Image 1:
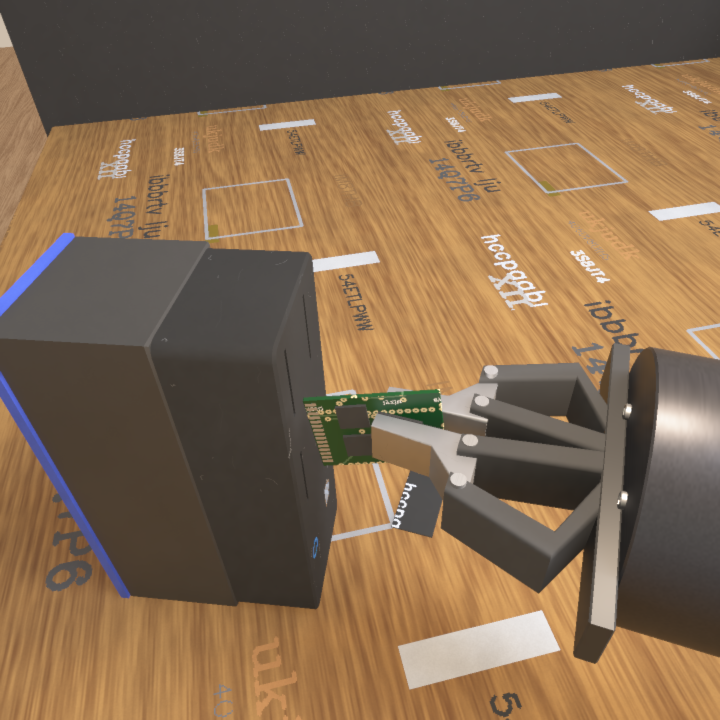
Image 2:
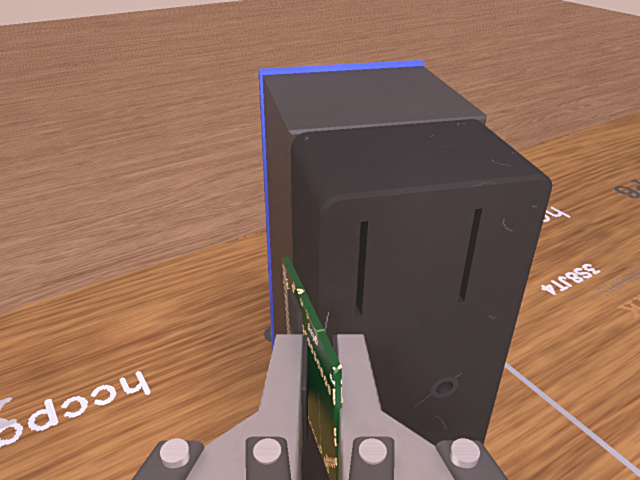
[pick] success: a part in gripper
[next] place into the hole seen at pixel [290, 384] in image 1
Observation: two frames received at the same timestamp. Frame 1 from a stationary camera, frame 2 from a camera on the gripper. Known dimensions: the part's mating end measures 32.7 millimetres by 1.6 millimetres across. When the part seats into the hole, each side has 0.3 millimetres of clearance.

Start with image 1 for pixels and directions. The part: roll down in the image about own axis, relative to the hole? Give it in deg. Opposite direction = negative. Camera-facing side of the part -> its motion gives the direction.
1

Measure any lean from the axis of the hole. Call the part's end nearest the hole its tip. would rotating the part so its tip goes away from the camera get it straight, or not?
no

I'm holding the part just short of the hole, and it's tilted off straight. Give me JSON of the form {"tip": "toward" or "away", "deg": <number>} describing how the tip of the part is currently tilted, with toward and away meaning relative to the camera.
{"tip": "away", "deg": 4}

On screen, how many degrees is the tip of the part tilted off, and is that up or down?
7°, down

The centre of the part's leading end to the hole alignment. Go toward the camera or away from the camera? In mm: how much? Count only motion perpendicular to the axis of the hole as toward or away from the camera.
away, 16 mm

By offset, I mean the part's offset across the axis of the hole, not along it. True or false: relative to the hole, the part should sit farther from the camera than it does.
True
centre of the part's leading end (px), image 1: (313, 433)
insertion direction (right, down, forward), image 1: [-0.99, -0.06, 0.10]
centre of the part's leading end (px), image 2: (288, 313)
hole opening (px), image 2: (361, 271)
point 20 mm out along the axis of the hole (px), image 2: (383, 318)
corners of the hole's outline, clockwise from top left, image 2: (360, 221), (368, 221), (361, 316), (354, 317)
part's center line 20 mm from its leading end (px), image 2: (308, 360)
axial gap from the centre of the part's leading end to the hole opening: 13 mm
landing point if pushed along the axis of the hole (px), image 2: (280, 282)
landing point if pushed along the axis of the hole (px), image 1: (275, 430)

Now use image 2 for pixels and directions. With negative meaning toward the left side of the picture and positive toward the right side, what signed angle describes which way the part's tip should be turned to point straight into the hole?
+5°

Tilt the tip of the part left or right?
Right

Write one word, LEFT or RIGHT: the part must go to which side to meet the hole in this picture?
RIGHT
